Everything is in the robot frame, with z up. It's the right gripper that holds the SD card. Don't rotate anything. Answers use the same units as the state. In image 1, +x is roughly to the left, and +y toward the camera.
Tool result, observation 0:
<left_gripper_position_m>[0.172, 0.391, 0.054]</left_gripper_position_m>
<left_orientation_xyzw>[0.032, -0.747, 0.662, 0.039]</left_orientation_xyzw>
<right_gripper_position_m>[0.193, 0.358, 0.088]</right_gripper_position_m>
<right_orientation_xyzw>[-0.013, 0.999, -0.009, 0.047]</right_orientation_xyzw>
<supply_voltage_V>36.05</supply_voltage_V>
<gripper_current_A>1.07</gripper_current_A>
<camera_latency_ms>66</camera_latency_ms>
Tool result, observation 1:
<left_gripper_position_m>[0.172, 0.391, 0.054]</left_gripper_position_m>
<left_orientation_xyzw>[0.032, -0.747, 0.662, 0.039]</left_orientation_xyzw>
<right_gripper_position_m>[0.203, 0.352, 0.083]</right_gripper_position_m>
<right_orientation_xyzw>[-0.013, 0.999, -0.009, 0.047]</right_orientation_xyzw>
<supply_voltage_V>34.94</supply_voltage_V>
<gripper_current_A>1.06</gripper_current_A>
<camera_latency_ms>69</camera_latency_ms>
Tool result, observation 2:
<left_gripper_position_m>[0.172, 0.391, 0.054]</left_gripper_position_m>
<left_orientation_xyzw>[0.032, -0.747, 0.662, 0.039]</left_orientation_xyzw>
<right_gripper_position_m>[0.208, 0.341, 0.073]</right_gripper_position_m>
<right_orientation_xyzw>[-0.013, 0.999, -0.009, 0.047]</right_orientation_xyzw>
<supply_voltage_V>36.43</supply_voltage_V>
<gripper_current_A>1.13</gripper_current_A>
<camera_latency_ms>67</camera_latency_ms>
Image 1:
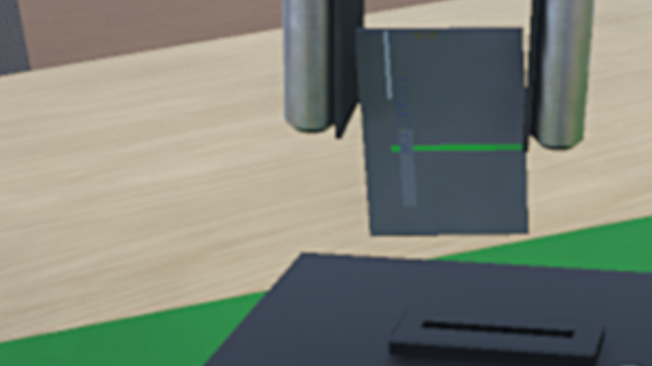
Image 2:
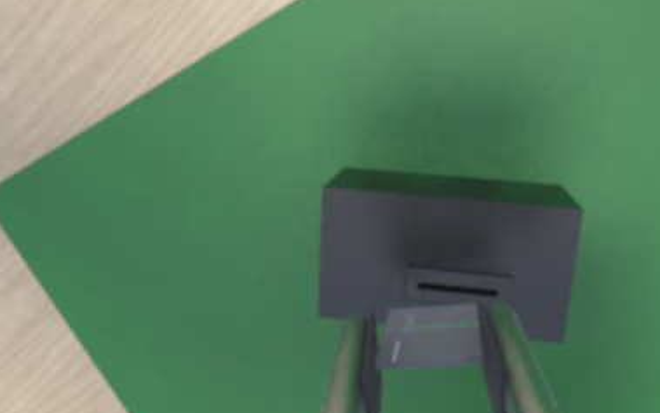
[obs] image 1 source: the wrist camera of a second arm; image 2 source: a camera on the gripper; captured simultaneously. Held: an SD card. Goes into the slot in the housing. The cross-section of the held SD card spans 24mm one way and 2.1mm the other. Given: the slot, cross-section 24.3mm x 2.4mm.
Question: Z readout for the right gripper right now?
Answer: 0.073 m

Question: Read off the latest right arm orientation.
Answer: [-0.013, 0.999, -0.009, 0.047]

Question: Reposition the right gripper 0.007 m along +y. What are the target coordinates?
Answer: [0.208, 0.348, 0.073]

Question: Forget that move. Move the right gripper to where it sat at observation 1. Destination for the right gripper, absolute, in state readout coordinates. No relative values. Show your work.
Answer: Now at [0.208, 0.341, 0.073]
Move by [-0.005, 0.011, 0.010]
x: 0.208 - 0.005 = 0.203
y: 0.341 + 0.011 = 0.352
z: 0.073 + 0.010 = 0.083
=> [0.203, 0.352, 0.083]

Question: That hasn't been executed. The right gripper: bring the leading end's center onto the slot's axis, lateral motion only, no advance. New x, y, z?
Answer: [0.201, 0.342, 0.073]
